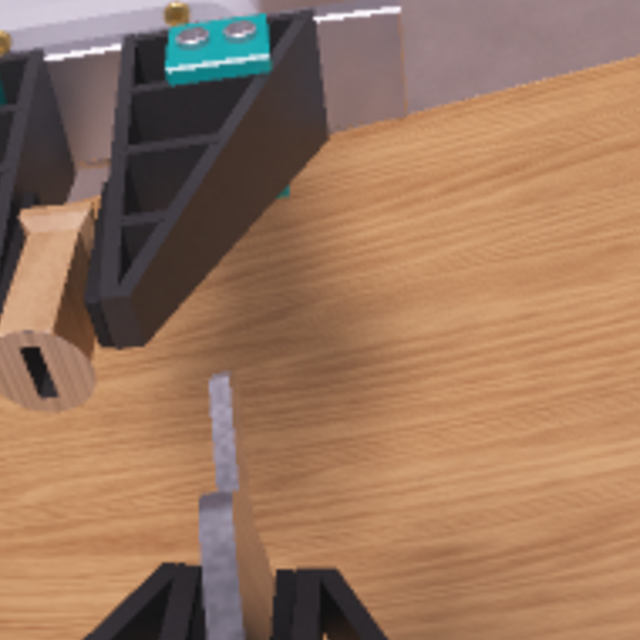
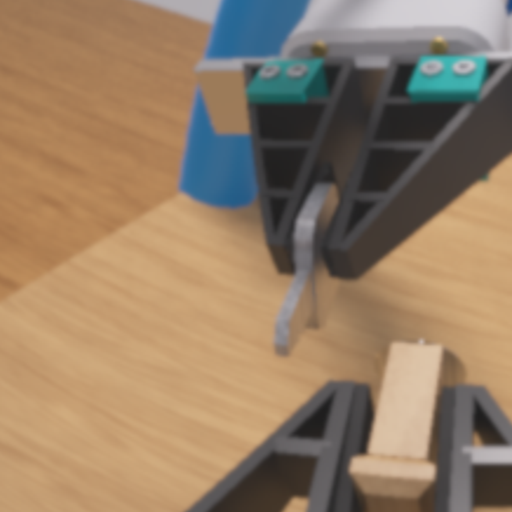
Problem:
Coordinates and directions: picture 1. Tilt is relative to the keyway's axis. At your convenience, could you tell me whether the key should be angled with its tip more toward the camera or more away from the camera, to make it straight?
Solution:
Away

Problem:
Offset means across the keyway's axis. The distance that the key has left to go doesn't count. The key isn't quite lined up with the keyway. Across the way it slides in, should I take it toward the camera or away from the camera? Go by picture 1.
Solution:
away

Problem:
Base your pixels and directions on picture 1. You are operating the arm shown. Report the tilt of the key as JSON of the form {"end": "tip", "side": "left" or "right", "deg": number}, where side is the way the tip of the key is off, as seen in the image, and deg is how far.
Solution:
{"end": "tip", "side": "left", "deg": 7}

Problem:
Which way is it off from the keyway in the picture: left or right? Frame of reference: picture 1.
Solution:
Right

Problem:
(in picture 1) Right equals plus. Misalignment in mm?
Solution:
23.2 mm

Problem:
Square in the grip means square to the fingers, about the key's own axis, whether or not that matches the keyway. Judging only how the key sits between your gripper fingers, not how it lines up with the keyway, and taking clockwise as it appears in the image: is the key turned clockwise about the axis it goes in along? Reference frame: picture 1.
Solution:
No

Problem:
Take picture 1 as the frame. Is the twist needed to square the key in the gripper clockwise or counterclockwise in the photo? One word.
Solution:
clockwise

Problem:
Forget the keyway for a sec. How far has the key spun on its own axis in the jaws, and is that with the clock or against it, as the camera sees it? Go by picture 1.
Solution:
5 degrees against the clock
